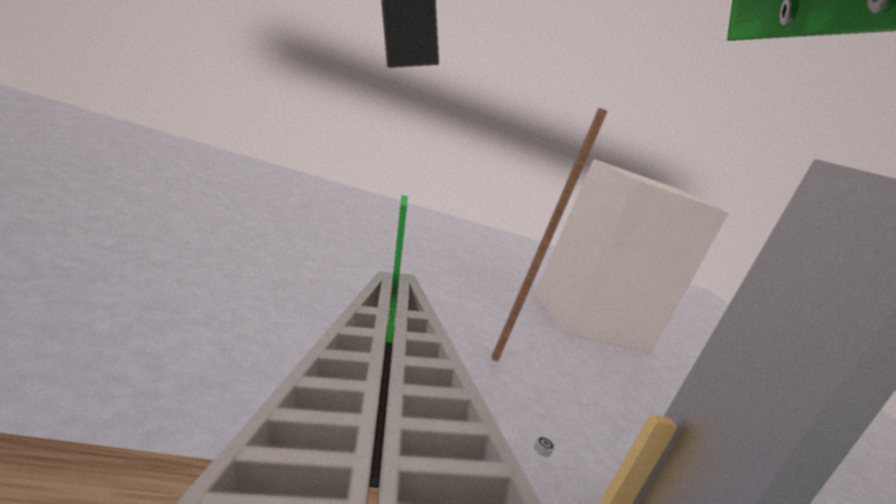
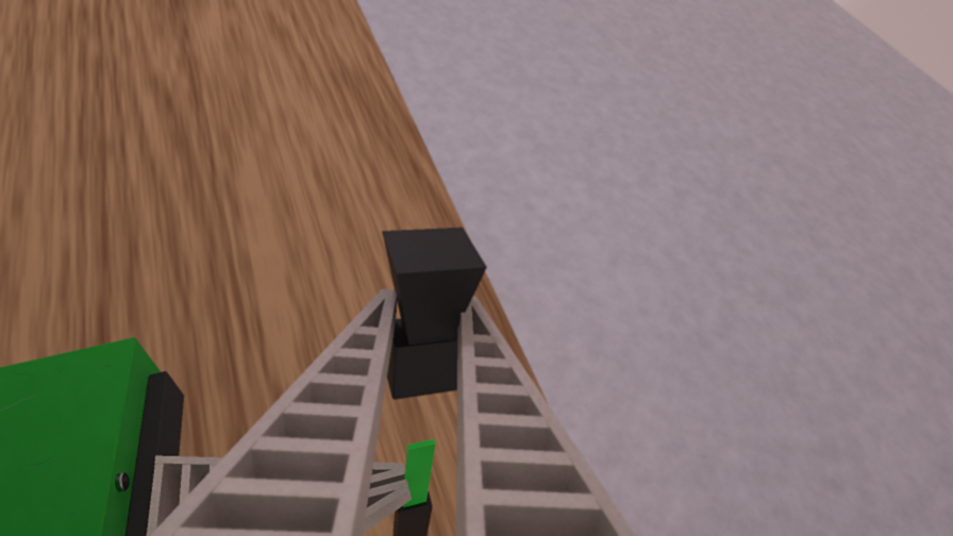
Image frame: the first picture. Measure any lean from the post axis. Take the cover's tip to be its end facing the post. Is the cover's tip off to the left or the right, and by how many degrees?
The right, 10.6°
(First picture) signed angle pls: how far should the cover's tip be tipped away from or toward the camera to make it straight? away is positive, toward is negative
+2.2°
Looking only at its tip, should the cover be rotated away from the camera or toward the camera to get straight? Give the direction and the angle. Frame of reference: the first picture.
Away from the camera, 2.2°
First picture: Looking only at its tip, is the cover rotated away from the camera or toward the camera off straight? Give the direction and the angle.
Toward the camera, 2.2°
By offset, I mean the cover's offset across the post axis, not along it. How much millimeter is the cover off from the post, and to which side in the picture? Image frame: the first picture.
0.8 mm to the left
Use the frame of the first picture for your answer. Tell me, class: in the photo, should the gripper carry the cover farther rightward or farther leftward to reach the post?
It should carry it farther rightward.
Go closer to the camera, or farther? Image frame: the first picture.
Farther.
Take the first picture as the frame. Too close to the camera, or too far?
Too close.
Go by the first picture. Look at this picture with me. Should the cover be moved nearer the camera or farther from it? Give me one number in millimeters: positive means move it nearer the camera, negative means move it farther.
-1.7 mm
